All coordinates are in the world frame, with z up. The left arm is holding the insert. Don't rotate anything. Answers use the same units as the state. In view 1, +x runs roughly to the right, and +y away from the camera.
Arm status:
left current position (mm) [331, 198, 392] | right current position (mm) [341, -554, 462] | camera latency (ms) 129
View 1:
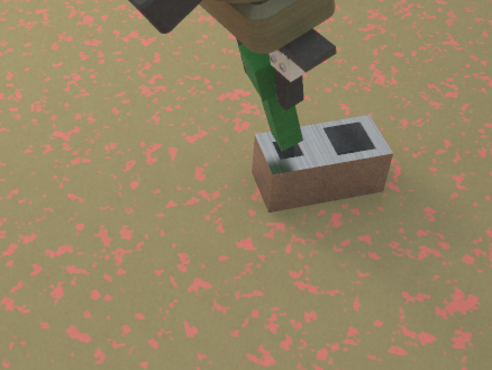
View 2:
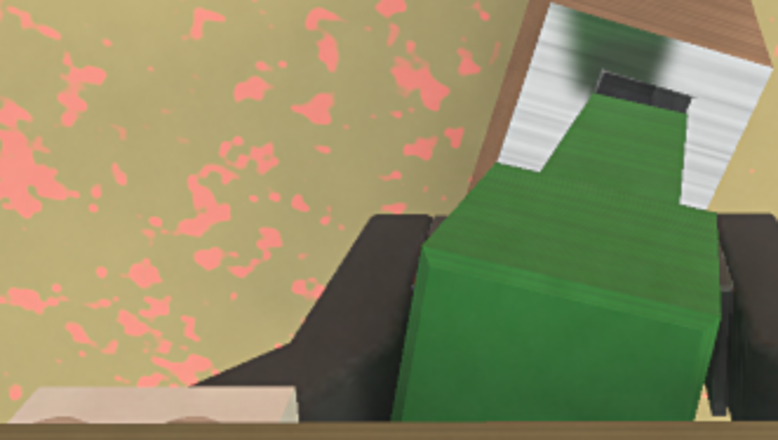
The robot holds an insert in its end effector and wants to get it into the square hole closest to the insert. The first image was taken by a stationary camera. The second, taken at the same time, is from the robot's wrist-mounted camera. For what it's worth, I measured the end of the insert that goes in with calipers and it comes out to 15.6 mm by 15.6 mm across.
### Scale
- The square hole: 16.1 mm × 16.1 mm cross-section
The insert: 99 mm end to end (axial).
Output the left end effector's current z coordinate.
392
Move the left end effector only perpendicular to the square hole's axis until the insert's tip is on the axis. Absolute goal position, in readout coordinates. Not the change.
[333, 201, 392]
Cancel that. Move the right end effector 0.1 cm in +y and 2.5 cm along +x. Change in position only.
[25, 1, 0]
